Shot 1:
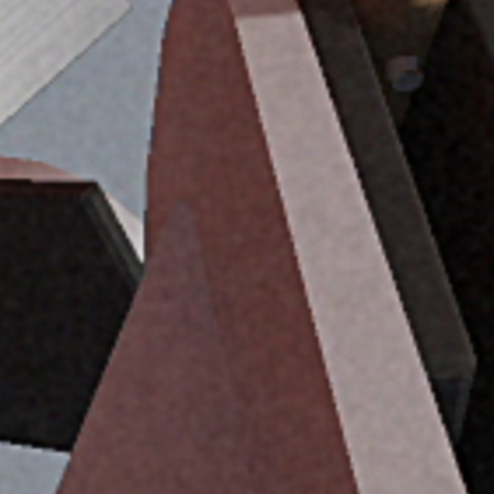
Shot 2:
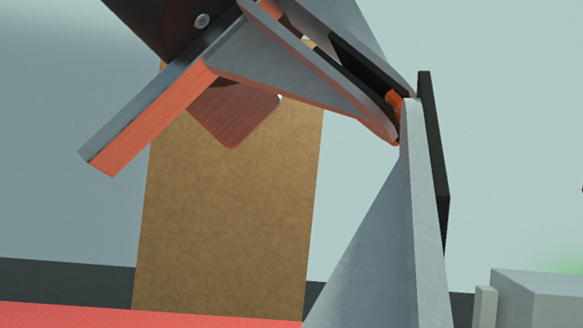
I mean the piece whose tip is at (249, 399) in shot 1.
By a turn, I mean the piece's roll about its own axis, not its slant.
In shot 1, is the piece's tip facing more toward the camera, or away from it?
away
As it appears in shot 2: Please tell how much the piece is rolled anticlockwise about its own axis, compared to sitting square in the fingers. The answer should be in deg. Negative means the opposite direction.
-6
